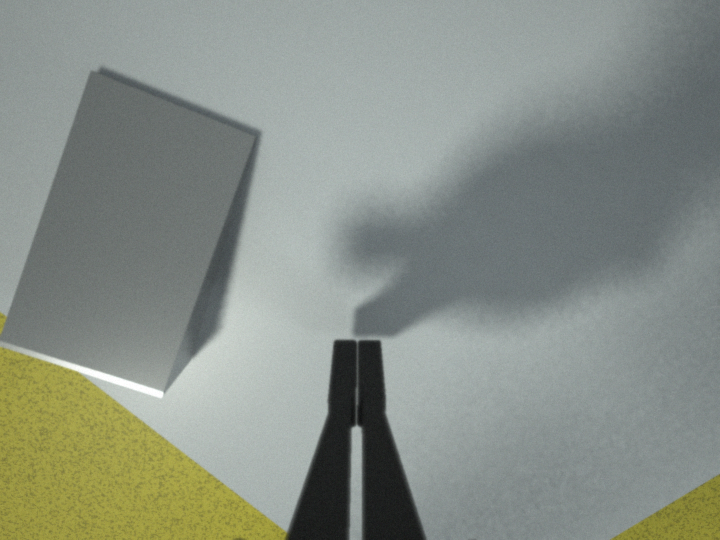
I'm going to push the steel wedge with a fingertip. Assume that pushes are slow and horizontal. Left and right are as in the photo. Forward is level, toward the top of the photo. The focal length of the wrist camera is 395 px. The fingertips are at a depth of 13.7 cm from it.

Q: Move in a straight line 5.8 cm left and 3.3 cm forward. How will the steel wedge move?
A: It slides, and turns counterclockwise by about 15° (seen from above).
